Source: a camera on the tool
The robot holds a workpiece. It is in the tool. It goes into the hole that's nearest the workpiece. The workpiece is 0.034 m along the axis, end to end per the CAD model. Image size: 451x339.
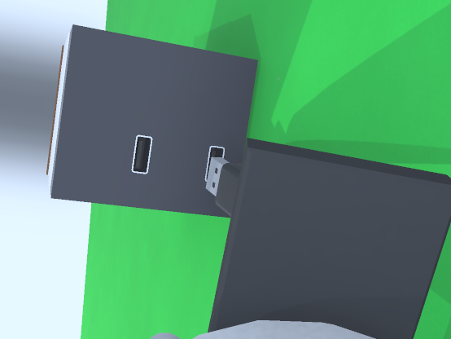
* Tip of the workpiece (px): x=213, y=172
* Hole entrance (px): x=214, y=164
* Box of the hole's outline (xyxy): [206, 146, 223, 181]
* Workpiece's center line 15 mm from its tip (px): x=232, y=187
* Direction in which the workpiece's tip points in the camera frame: [-0.43, -0.34, 0.83]
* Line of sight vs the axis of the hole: 17°
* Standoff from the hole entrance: 2.6 mm
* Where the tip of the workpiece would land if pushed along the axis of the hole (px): x=211, y=172
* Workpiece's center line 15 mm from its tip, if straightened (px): x=225, y=177
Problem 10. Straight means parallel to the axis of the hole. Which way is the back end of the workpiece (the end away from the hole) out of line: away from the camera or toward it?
Away from the camera
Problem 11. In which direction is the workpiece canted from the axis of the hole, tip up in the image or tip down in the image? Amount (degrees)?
Up, 9°
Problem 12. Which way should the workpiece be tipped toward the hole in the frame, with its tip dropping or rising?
dropping
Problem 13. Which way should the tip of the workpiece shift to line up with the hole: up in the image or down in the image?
Up
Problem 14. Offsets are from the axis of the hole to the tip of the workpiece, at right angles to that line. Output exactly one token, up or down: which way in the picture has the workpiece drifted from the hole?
down
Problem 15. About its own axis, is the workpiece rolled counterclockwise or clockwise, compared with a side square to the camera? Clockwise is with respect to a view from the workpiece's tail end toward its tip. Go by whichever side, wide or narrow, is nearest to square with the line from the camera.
Counterclockwise
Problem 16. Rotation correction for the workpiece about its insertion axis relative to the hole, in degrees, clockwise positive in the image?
+3
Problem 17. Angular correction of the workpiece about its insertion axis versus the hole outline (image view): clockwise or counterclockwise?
clockwise
